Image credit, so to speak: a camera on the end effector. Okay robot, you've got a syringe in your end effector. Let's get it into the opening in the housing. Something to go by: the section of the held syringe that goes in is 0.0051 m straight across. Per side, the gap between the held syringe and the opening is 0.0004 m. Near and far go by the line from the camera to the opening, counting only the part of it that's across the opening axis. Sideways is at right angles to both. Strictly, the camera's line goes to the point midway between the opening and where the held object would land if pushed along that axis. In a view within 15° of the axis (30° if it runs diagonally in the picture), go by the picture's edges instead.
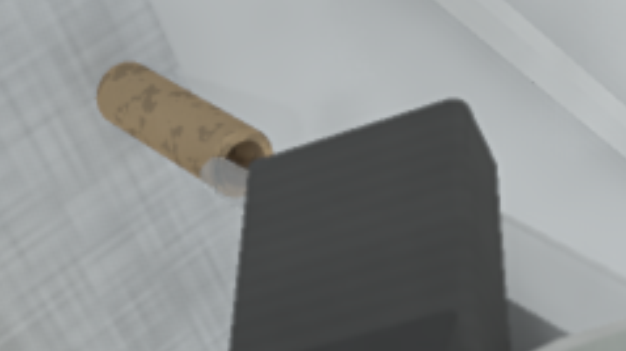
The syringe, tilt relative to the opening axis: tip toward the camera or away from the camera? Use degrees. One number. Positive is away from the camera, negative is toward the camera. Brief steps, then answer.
If it were straight, the syringe would be seen about 37° from end-on
It's seen about 37° from end-on
Its back end leans 37 - 37 = 0°
Answer: 0

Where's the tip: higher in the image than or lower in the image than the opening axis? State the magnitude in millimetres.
lower, 2.7 mm

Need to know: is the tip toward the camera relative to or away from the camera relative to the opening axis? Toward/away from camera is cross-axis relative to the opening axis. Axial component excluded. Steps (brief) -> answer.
Tip at [215, 173], opening at [244, 164]
Gap along the axis ≈ 0.2 mm
Pushed straight in, it lands at [214, 172]
Its miss has a component of 20.7 px toward the camera
Scale that way ≈ 6.75 px/mm
Offset = 20.7 / 6.75 = 3.1 mm
Answer: toward
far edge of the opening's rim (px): [260, 174]
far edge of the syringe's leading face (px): [227, 180]
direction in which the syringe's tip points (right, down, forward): [-0.60, -0.36, 0.71]
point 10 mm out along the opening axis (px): [290, 191]
